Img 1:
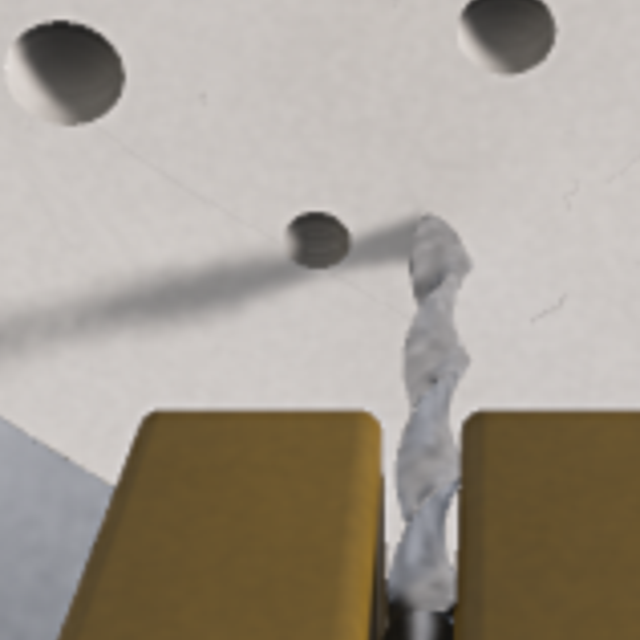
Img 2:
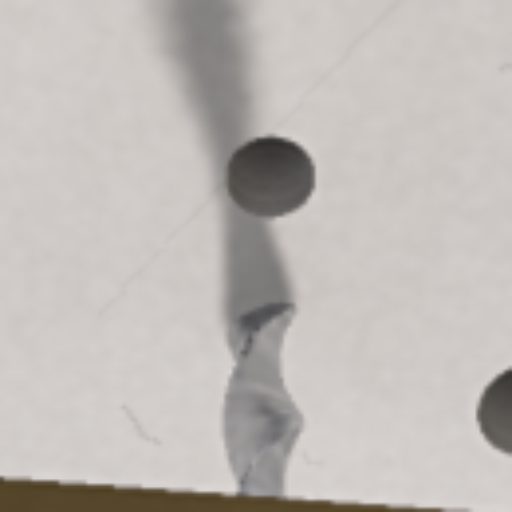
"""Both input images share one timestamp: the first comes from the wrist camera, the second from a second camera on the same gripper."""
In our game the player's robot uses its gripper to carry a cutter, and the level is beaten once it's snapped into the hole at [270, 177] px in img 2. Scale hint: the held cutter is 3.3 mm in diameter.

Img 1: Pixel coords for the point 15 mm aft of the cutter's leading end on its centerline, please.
(434, 415)
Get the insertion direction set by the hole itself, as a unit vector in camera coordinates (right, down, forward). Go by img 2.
[-0.01, -0.70, 0.71]
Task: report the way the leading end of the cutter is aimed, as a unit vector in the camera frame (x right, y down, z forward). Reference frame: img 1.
[0.00, -0.45, 0.90]
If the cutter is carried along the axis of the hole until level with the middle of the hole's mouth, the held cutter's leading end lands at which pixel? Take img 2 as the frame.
(261, 321)
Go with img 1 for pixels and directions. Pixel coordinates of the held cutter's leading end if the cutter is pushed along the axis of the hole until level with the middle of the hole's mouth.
(443, 235)
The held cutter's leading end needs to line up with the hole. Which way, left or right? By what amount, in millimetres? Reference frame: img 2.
0.6 mm right
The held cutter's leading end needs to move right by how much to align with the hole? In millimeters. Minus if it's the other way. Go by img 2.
0.6
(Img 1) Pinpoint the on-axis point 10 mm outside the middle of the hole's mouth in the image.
(301, 355)
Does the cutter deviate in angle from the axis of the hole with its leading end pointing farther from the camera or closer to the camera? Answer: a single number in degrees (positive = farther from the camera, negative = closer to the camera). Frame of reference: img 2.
0
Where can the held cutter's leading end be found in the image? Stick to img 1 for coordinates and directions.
(443, 237)
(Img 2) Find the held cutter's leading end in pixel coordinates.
(261, 323)
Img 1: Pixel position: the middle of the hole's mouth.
(316, 240)
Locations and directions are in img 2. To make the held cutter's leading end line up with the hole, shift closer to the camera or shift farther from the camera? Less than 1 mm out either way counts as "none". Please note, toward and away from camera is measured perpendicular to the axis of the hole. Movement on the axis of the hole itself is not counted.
Closer
